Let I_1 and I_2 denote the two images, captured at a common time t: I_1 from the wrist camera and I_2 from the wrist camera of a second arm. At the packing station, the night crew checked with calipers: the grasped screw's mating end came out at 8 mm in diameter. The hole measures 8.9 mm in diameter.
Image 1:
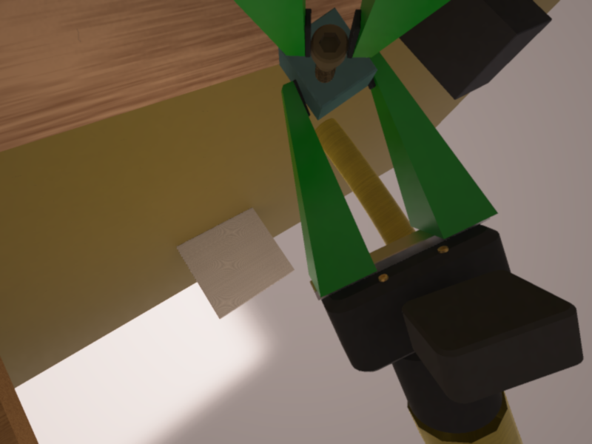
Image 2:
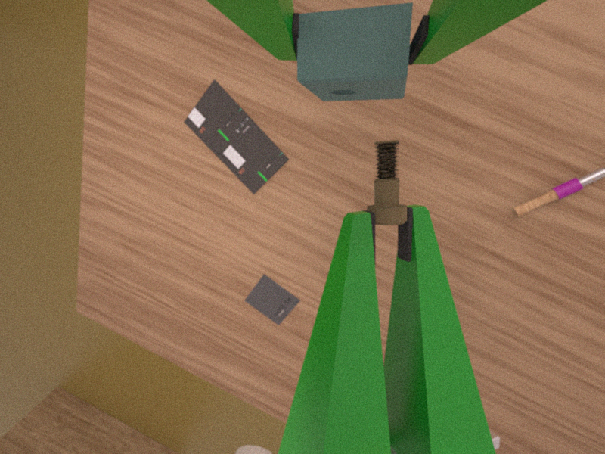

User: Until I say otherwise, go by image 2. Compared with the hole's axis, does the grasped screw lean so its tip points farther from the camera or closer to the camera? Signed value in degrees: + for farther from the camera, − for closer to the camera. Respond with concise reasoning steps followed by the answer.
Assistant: If it were straight, the grasped screw would be seen about 87° from end-on
It's seen about 86° from end-on
Its tail end leans 87 - 86 = 1° closer to the camera, so its tip points farther from the camera
=> 1
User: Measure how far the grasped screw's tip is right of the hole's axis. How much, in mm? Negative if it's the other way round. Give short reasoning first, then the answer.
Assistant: Tip at [386, 141], hole at [343, 92]
Gap along the axis ≈ 16.4 mm
Pushed straight in, it lands at [390, 84]
Its miss has a component of 46.2 px right
Scale that way ≈ 3.2 px/mm
Offset = 46.2 / 3.2 = 14.4 mm
=> 14.4
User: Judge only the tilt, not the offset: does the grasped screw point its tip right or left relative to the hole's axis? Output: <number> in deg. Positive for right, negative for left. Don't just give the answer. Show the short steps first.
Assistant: Tip at [386, 141]
20 mm back along its center line: [386, 206]
If it were straight, that would be at [382, 205]
The difference has a component of 4.1 px right
At about 3.21 px/mm, that's 4.1 / 3.21 = 1.3 mm
Its tail end leans asin(1.3 / 20) = 4° that way, so its tip points left
=> -4
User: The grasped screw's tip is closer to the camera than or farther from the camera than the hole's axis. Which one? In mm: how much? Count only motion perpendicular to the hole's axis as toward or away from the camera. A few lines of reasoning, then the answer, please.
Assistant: Image 2: tip at [386, 141], hole at [343, 92]
Image 1: tip at [324, 73], hole at [336, 52]
Let g be the gap along the axis, d the offset away from image 2's camera, and s the offset to the right in image 2
s ≈ 14.4 mm
In image 2 it looks 14.0 mm out along the axis: 0.98 g + 0.18 d - 0.01 s = 14.0
In image 1 it looks -2.2 mm across the axis (right is positive): -0.71 d - 0.7 s = -2.2
Solving: g = 16.5 mm, d = -11.1 mm
=> Closer, 11.1 mm
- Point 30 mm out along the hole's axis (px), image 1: [348, 9]
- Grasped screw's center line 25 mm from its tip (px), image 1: [329, 43]
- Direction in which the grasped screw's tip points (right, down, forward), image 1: [0.02, -0.07, 1.00]
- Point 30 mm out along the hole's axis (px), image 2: [340, 182]
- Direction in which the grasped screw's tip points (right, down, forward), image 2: [-0.04, -0.98, -0.18]
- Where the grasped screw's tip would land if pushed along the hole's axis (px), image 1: [320, 89]
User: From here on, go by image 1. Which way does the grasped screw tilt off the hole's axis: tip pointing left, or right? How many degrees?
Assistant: Right, 2°
